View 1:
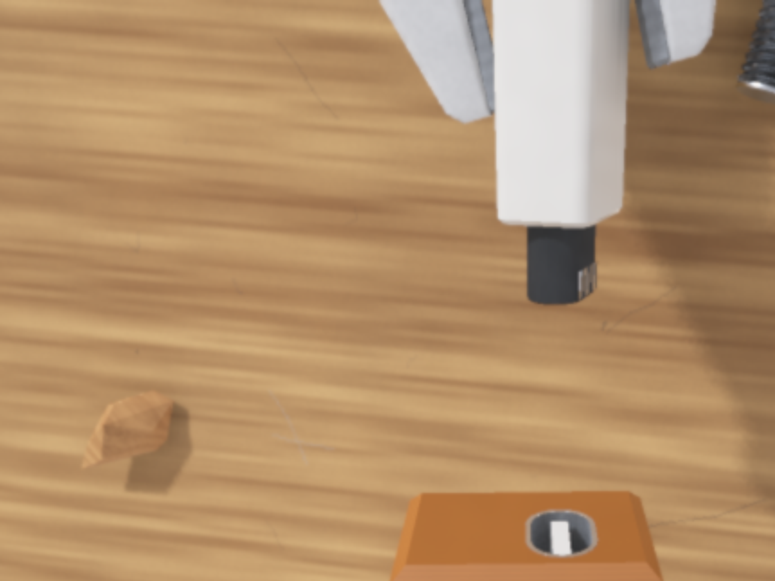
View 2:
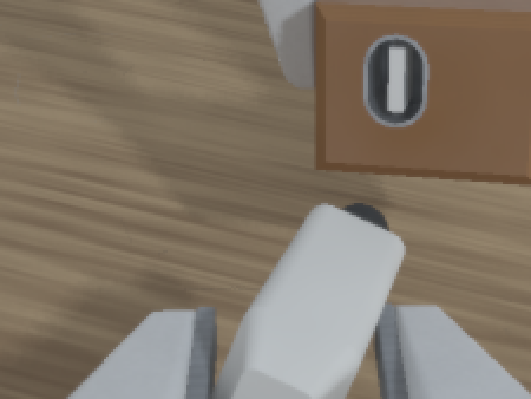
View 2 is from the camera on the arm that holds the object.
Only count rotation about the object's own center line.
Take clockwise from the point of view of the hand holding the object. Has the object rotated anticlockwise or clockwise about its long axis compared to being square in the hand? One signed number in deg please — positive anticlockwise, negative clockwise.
-22
